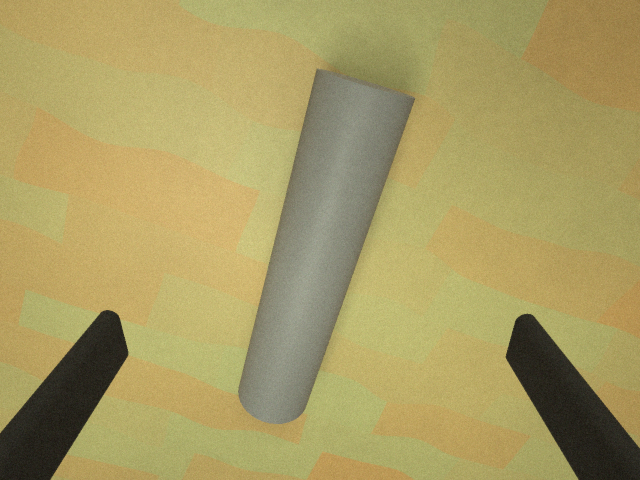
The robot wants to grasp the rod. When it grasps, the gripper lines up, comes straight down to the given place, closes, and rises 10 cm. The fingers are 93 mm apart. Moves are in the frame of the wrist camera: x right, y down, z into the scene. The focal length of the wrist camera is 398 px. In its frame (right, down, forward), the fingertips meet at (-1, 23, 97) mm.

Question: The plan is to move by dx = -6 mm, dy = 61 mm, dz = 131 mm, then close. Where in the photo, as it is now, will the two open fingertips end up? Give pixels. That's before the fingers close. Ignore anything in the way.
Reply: (227, 385) and (389, 386)

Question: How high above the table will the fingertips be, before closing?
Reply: 6 mm

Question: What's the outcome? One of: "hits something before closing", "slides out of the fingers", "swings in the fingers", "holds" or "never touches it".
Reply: slides out of the fingers
